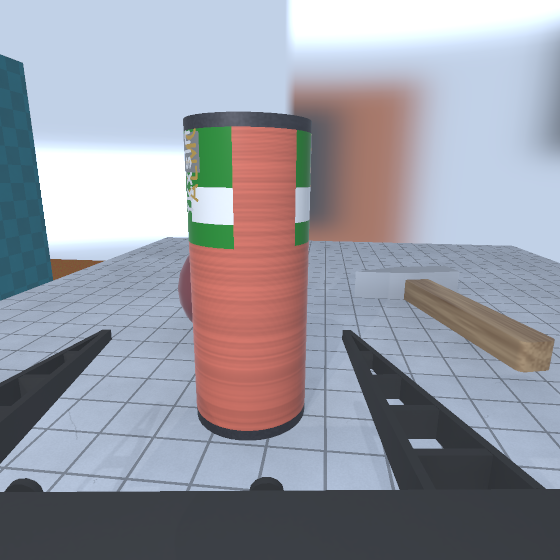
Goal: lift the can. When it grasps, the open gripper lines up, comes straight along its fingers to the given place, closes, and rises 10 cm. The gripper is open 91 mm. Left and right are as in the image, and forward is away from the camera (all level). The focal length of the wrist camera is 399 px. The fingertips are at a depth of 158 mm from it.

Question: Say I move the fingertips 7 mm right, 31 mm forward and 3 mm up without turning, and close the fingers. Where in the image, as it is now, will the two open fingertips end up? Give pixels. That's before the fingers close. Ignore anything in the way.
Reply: (152, 303) and (346, 304)

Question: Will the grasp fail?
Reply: No.

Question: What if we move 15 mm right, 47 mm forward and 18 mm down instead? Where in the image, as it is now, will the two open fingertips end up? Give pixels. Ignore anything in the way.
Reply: (181, 332) and (356, 332)

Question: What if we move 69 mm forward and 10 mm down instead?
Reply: (163, 304) and (323, 304)

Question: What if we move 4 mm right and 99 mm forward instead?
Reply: (182, 274) and (325, 275)

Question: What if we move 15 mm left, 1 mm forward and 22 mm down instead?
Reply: (80, 384) and (303, 384)
